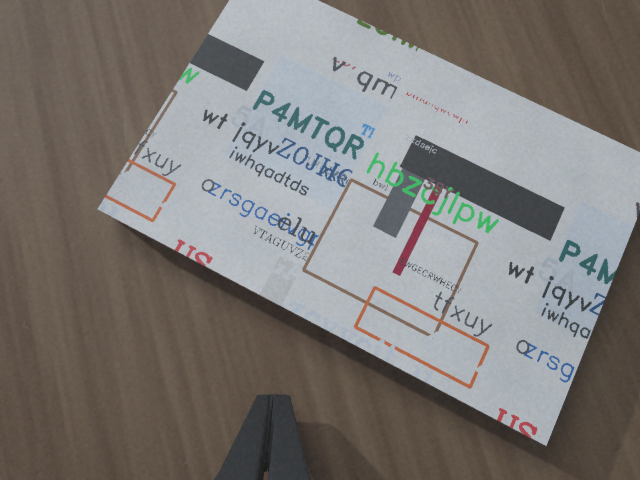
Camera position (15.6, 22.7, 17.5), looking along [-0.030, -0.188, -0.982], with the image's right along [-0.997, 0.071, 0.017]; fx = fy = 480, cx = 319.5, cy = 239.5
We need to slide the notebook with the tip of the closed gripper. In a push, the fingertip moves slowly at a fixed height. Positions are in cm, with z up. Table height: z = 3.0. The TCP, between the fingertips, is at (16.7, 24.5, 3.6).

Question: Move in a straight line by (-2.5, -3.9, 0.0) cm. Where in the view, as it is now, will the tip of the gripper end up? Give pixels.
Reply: (351, 253)

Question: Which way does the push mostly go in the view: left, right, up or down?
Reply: up

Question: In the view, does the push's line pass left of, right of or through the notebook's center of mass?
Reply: Through it

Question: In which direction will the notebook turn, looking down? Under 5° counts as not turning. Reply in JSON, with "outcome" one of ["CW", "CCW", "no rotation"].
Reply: {"outcome": "no rotation"}
